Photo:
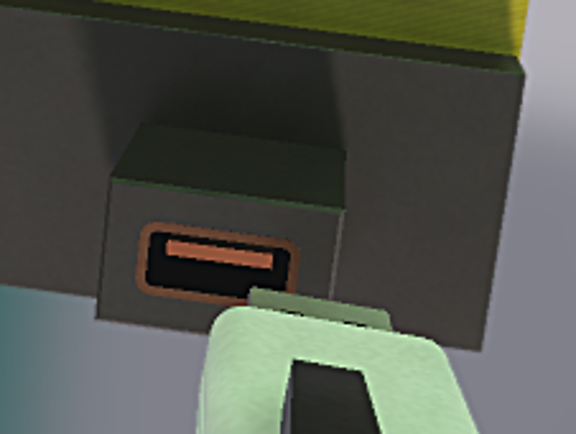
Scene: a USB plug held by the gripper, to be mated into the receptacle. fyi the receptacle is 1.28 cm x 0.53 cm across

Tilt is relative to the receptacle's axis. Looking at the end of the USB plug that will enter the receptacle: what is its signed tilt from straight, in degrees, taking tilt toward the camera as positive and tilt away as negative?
-4.8°
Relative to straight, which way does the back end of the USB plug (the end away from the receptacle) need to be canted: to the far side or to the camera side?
Far side
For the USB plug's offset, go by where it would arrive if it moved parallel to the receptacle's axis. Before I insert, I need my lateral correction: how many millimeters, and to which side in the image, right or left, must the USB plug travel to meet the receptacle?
9.2 mm, left
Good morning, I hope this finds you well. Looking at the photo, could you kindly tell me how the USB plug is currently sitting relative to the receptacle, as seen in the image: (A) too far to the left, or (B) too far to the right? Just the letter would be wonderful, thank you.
B
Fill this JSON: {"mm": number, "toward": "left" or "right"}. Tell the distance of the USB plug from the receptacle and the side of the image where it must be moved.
{"mm": 9.2, "toward": "left"}
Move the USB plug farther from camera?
No
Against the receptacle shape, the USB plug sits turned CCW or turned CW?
CW
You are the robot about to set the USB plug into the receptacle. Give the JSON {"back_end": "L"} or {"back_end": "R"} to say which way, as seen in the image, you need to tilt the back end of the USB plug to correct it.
{"back_end": "L"}
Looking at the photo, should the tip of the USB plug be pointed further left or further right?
It should be pointed further right.
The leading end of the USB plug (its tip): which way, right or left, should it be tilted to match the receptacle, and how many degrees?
Right, 4.2°
